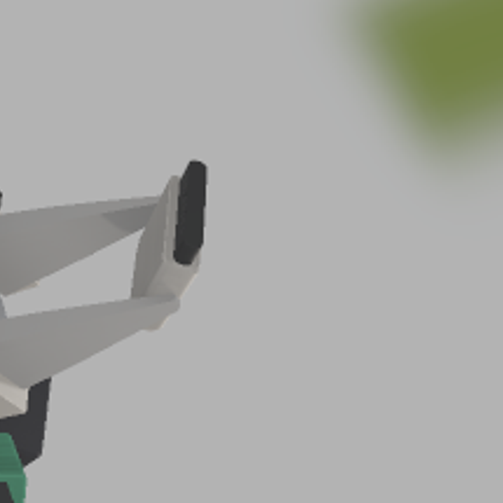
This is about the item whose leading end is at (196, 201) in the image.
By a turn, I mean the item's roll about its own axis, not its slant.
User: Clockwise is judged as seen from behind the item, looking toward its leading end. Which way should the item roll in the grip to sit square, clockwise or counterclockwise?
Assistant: Clockwise

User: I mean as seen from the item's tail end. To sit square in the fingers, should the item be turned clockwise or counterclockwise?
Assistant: Clockwise

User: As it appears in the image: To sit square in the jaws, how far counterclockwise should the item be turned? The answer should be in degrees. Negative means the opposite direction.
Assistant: 5
